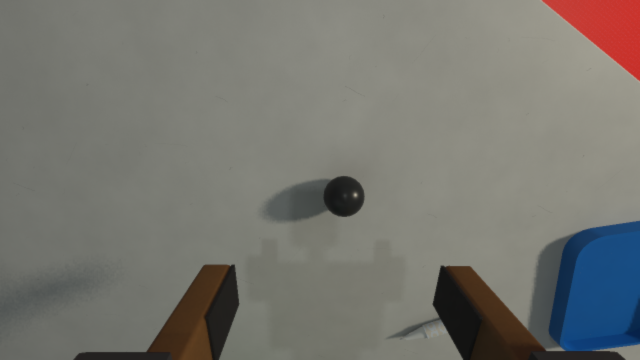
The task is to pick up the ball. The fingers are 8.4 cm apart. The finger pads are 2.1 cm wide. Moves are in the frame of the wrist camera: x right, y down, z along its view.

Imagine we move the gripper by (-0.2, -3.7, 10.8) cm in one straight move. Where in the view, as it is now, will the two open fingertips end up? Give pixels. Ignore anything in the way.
(277, 187) and (375, 188)

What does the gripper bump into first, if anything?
Nothing

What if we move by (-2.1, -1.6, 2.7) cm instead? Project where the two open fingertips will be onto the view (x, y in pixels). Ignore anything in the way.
(214, 233) and (373, 234)

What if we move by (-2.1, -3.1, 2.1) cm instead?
(209, 206) and (375, 207)

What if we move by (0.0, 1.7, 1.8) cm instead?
(249, 302) and (419, 303)

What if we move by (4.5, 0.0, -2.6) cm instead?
(353, 319) and (615, 319)

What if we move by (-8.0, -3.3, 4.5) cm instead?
(129, 198) and (269, 199)

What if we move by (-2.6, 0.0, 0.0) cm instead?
(175, 284) and (375, 285)

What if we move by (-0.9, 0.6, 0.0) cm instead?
(216, 298) and (415, 298)

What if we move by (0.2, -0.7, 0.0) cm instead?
(241, 267) and (439, 268)
